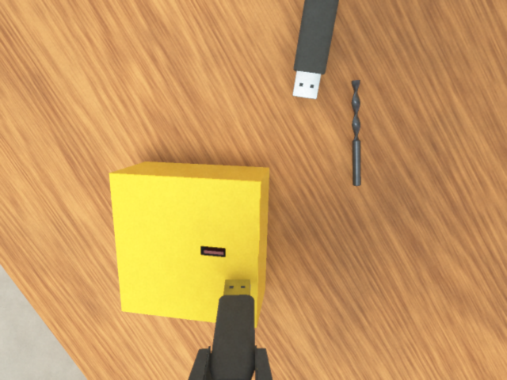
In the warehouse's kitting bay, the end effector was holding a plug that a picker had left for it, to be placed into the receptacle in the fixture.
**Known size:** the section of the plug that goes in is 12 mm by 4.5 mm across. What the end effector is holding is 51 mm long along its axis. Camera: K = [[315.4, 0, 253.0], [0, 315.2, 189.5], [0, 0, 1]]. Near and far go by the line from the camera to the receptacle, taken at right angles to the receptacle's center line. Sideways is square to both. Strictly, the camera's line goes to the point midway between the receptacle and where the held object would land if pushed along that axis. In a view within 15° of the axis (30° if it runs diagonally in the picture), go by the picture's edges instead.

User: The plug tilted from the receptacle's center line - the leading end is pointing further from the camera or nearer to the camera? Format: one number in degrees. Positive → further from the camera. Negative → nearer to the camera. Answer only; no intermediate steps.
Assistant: -4

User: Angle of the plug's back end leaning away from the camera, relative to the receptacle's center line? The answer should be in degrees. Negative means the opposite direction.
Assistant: +4

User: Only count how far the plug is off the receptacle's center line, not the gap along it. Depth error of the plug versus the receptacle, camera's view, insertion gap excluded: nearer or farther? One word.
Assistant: farther

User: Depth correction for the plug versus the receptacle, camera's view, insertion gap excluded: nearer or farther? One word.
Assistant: nearer

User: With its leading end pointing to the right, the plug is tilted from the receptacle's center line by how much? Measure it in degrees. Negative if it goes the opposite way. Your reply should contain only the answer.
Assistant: -12

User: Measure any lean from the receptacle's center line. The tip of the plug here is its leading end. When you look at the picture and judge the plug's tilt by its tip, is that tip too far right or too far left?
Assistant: The tip is too far left.
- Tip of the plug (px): (237, 282)
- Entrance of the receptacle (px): (213, 251)
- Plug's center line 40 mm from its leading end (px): (233, 355)
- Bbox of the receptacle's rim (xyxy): [200, 245, 225, 257]
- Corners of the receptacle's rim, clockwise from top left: (200, 245), (225, 247), (225, 257), (200, 255)
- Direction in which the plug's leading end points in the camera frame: [0.00, -0.38, 0.93]
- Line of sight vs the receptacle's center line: 30°
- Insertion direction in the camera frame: [0.16, -0.24, 0.96]
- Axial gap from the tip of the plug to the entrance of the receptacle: 2.7 mm
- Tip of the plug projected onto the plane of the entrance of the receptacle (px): (238, 280)
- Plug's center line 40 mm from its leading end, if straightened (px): (214, 342)
